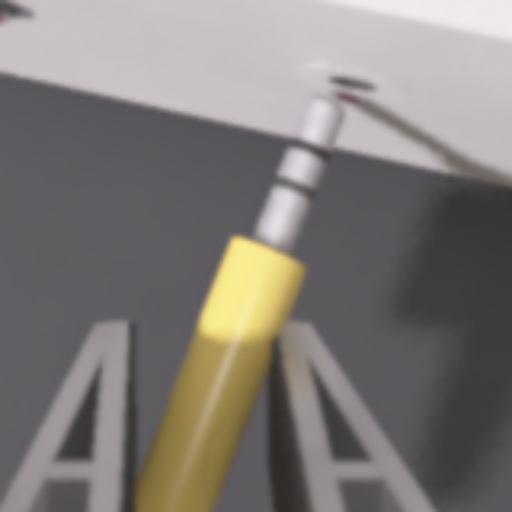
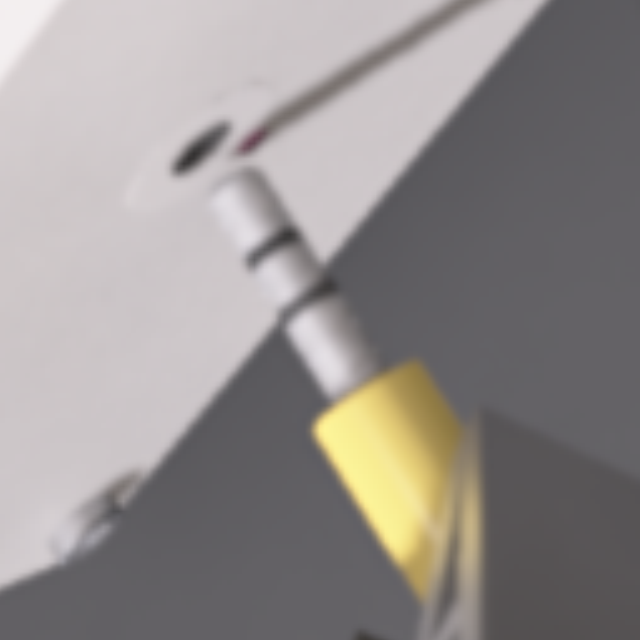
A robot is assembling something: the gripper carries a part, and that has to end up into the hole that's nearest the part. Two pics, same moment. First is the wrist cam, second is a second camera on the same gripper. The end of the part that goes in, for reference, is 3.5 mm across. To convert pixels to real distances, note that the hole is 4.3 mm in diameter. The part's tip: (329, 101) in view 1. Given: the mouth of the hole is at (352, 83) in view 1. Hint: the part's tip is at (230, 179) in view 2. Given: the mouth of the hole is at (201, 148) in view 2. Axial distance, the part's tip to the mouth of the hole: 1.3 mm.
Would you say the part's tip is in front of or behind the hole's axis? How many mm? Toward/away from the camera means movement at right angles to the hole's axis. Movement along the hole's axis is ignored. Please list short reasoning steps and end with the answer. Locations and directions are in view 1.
View 1: leading end at (329, 101), hole at (352, 83)
View 2: leading end at (230, 179), hole at (201, 148)
Let g be the gap along the axis, d the offset away from view 1's camera, and s the offset to the right in view 1
s ≈ -1.7 mm
In view 1 it looks 1.9 mm out along the axis: 0.98 g + 0.22 d = 1.9
In view 2 it looks 0.1 mm across the axis (right is positive): 0.51 d + 0.86 s = 0.1
Solving: g = 1.3 mm, d = 3.1 mm
Final answer: 3.1 mm behind
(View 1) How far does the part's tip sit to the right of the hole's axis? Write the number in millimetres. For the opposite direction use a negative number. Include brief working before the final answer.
Leading end at (329, 101), hole at (352, 83)
Gap along the axis ≈ 1.3 mm
Pushed straight in, it lands at (331, 86)
Its miss has a component of 19.6 px to the left
Scale that way ≈ 11.77 px/mm
Offset = 19.6 / 11.77 = 1.7 mm
Final answer: -1.7
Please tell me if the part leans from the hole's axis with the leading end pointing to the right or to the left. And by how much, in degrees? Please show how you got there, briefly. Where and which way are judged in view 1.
Leading end at (329, 101)
30 mm back along its center line: (196, 439)
If it were straight, that would be at (256, 460)
The difference has a component of 62.3 px to the left
At about 12.46 px/mm, that's 62.3 / 12.46 = 5.0 mm
Its back end leans asin(5.0 / 30) = 10° that way, so its leading end points to the right
Final answer: 10° right
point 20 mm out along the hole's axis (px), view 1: (305, 321)
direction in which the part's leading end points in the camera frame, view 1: [0.39, -0.88, 0.28]
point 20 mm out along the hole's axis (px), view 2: (443, 428)
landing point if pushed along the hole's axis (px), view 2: (215, 162)
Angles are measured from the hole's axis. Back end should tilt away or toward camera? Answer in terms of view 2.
toward
